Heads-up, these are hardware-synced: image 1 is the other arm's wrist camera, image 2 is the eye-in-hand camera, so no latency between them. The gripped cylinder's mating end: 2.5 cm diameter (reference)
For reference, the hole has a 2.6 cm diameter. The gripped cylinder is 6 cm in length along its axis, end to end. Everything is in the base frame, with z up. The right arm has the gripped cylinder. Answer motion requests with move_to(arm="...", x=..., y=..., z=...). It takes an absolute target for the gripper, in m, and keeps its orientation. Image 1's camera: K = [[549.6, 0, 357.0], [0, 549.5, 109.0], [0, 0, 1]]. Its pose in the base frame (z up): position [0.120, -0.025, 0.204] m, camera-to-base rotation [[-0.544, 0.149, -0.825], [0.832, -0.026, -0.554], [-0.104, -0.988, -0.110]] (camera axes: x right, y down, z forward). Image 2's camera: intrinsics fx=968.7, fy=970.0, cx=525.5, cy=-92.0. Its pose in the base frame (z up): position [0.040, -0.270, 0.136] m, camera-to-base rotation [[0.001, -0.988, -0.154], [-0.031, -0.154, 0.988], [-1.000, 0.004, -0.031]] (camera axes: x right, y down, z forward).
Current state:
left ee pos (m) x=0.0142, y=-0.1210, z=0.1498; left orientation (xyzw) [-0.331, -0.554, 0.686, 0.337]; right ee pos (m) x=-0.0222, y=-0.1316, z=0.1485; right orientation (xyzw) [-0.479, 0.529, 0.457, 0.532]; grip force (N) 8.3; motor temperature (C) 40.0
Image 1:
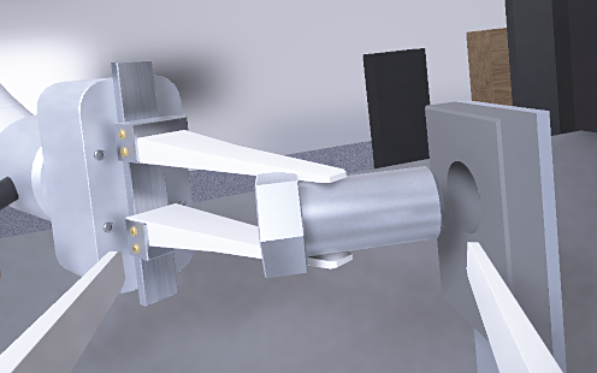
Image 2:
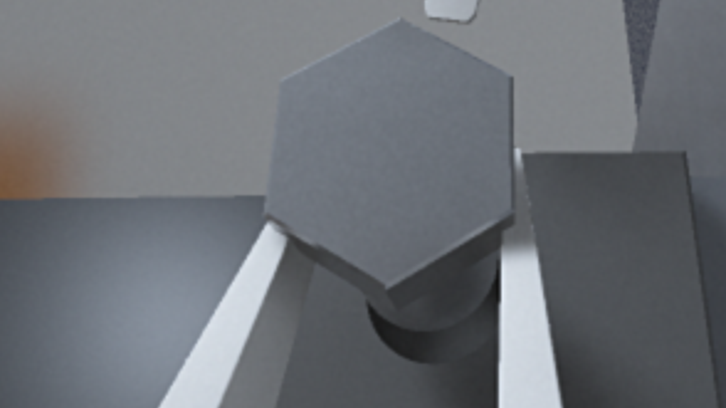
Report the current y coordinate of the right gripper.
-0.1316 m
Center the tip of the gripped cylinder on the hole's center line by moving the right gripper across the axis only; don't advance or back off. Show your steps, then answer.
Now at x=-0.0222, y=-0.1316, z=0.1485
Move by x=-0.0011, y=-0.0013, z=-0.0010
x: -0.0222 - 0.0011 = -0.0233
y: -0.1316 - 0.0013 = -0.1329
z: 0.1485 - 0.0010 = 0.1475
Answer: move_to(arm="right", x=-0.0233, y=-0.1329, z=0.1475)
